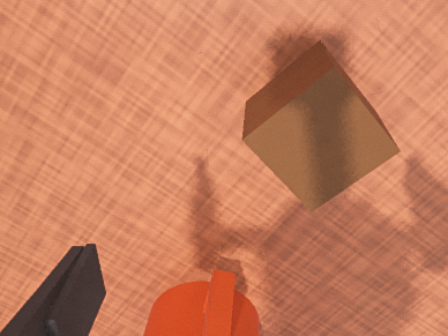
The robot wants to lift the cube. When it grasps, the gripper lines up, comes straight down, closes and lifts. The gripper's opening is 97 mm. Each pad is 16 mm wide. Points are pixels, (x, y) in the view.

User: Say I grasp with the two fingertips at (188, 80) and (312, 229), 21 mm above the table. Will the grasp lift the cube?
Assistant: No.
